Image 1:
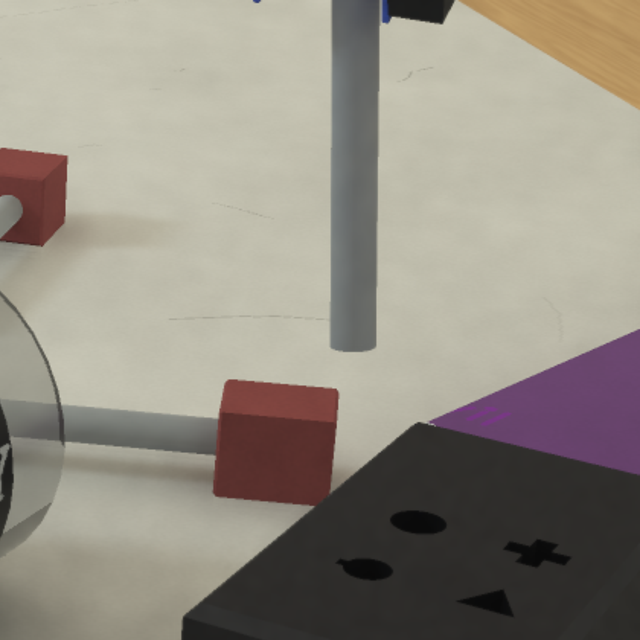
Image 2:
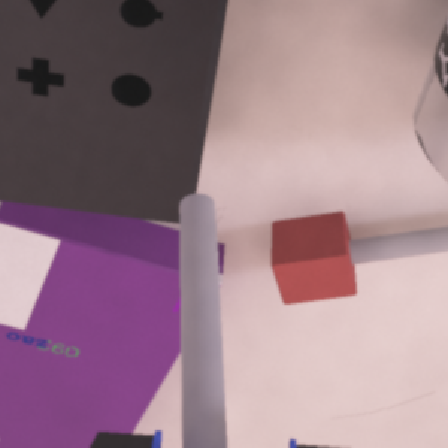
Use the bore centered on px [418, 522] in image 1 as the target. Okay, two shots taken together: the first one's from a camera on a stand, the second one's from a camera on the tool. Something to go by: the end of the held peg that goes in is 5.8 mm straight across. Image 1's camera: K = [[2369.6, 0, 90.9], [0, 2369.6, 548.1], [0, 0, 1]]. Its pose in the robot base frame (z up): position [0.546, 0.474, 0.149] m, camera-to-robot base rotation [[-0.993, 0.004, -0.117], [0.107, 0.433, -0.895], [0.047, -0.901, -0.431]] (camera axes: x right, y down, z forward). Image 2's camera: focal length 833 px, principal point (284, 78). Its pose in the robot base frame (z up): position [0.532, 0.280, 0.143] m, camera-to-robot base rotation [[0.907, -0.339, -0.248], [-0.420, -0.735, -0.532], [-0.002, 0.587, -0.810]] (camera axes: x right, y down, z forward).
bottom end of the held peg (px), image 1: (353, 346)
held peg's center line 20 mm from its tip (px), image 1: (354, 188)
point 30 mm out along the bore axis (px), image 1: (445, 293)
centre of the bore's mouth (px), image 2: (131, 90)
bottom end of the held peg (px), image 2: (197, 205)
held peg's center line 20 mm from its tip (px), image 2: (200, 310)
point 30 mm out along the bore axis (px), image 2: (99, 215)
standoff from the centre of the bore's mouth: 17.9 mm
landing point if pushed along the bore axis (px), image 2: (205, 135)
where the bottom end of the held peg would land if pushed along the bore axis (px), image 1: (339, 475)
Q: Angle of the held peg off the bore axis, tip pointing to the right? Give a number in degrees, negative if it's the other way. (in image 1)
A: 5
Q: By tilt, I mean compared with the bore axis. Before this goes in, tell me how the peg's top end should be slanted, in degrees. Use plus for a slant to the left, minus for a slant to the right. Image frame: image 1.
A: -5°
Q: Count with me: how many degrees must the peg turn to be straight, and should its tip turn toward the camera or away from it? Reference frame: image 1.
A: 5 degrees, away from the camera.
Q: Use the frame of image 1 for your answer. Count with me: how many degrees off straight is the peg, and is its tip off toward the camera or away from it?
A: 5 degrees, toward the camera.
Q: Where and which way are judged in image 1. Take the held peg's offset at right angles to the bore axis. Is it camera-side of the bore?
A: No.
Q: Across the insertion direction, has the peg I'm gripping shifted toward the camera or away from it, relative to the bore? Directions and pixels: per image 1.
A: It has shifted away from the camera.
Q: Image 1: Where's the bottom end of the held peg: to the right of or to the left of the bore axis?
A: left
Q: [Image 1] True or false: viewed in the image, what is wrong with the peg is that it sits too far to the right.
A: False
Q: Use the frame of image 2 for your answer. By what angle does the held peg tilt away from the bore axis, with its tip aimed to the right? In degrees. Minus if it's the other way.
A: -7
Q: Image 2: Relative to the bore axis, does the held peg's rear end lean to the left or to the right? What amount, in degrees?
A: 7° right
